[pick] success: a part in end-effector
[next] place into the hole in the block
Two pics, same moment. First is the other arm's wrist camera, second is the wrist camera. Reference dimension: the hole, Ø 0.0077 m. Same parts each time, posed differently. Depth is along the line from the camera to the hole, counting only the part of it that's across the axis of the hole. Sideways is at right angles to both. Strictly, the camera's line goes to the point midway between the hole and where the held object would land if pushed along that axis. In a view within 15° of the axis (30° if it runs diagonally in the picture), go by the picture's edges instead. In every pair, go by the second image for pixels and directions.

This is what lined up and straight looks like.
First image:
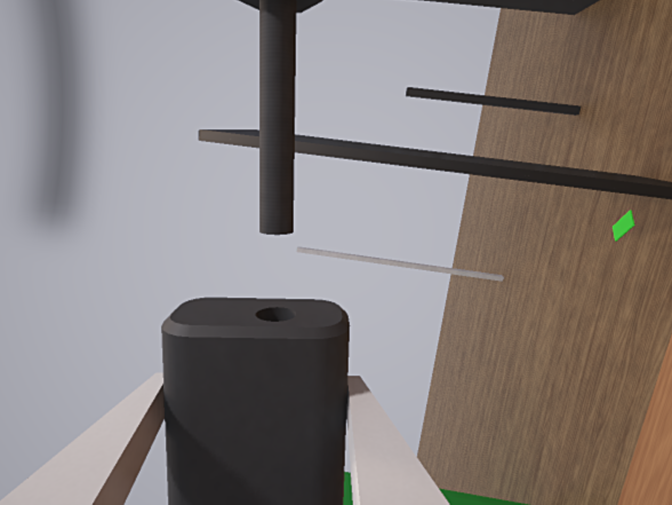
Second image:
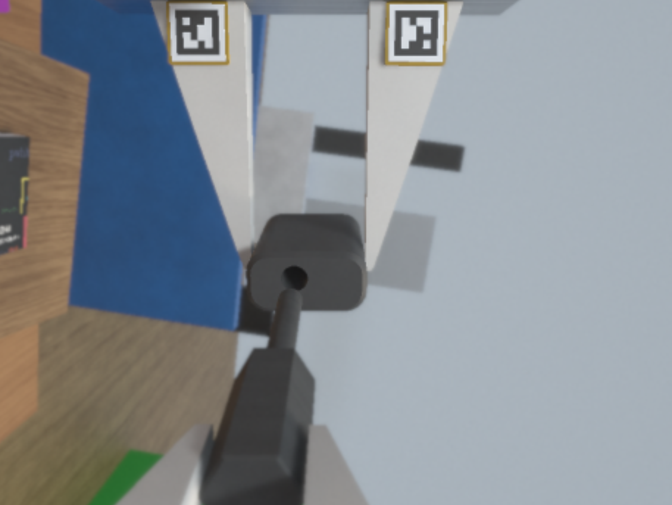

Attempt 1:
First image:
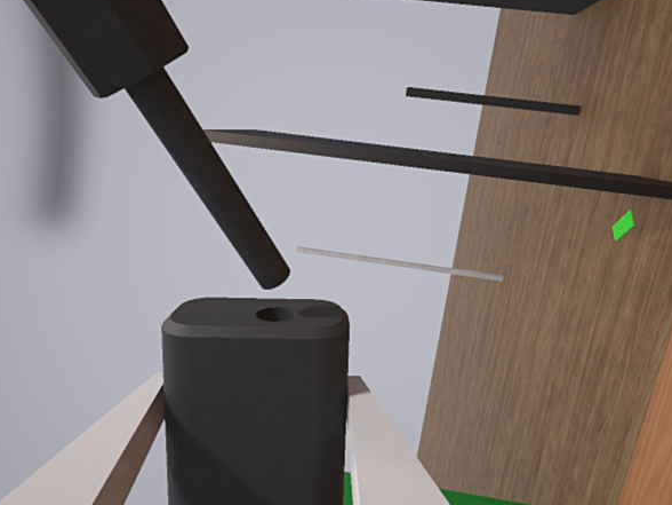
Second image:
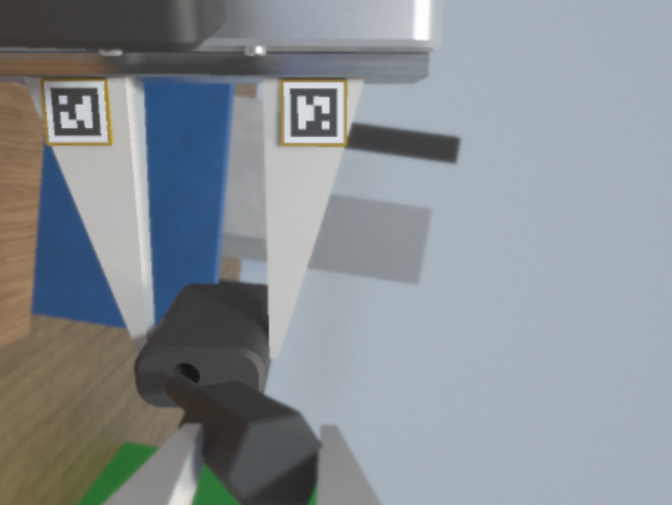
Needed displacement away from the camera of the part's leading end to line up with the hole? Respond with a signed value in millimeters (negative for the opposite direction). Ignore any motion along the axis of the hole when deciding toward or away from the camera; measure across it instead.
1.2
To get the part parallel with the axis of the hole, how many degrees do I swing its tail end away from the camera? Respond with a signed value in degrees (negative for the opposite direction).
31
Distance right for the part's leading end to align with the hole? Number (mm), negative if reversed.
0.6
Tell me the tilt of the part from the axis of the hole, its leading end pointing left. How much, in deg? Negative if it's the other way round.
14
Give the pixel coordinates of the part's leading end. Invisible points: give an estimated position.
[177, 387]

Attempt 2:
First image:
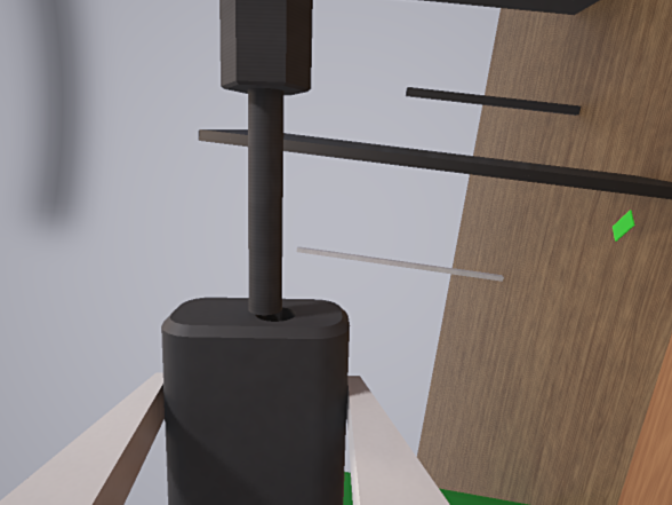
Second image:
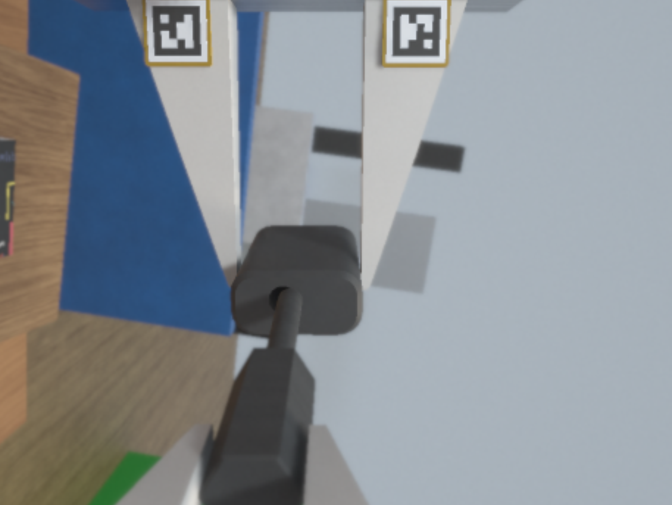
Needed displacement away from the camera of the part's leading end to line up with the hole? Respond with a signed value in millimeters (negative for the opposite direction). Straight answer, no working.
0.9
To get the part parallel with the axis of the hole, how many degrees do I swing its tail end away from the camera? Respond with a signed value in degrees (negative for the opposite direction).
0
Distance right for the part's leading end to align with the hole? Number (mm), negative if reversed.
-1.8
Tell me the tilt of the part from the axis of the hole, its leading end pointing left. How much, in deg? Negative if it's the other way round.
0
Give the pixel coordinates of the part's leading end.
[290, 299]

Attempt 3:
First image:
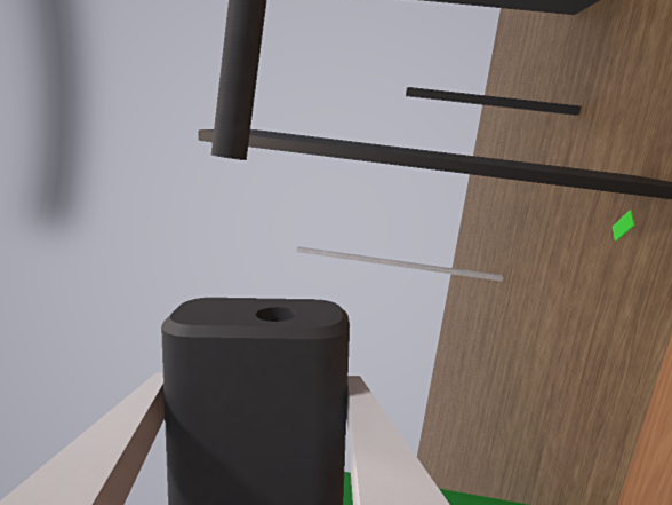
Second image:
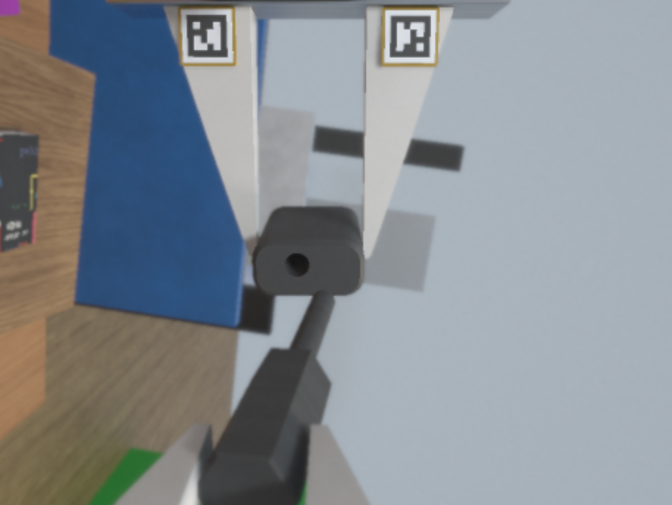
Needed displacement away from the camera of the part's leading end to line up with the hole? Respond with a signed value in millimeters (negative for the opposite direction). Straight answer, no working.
1.1
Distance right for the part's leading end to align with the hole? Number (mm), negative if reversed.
-8.5
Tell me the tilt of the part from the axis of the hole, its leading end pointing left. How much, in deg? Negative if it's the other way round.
-8
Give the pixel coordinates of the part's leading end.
[323, 301]

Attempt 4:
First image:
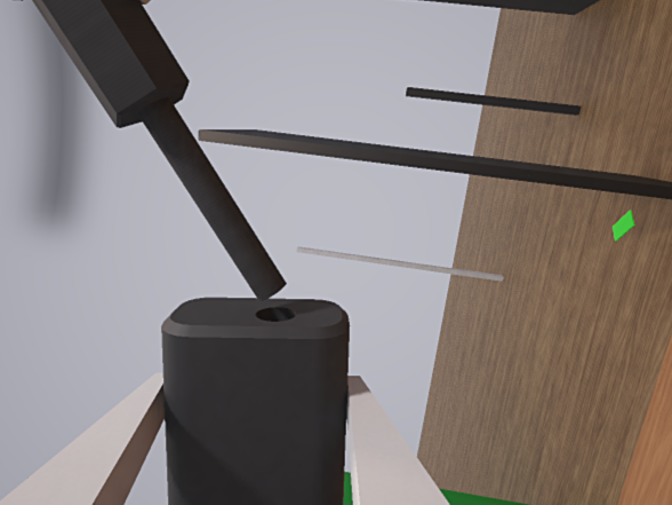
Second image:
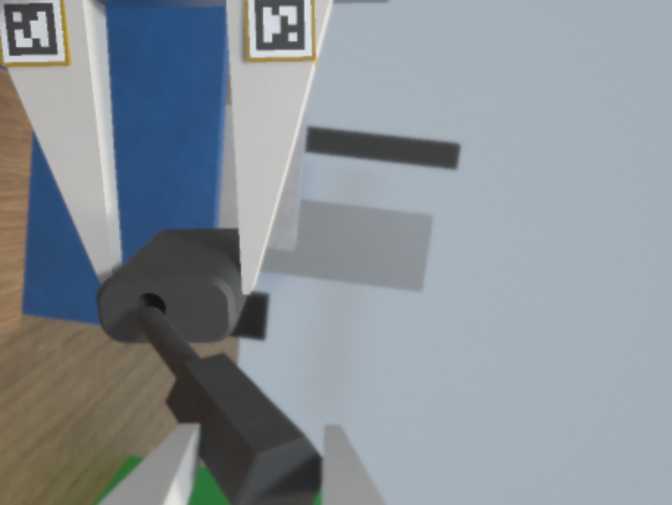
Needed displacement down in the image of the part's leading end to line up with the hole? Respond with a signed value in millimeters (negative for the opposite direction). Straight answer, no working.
-1.5
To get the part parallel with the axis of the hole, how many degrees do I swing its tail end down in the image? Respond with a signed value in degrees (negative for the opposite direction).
1
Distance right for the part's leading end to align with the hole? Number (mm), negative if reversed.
-0.8
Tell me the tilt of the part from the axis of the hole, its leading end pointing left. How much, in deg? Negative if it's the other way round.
32
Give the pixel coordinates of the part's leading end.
[149, 319]
